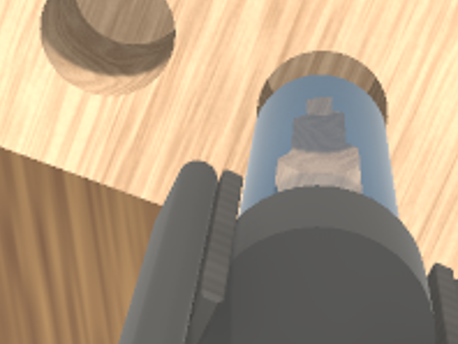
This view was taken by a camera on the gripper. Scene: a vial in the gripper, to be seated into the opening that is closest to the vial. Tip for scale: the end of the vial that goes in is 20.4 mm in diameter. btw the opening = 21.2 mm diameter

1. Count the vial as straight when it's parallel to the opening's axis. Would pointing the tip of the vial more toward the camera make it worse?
No

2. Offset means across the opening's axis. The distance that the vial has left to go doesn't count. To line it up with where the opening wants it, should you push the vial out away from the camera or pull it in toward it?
Pull in

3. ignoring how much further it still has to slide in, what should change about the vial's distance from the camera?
make it closer

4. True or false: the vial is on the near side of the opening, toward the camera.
False
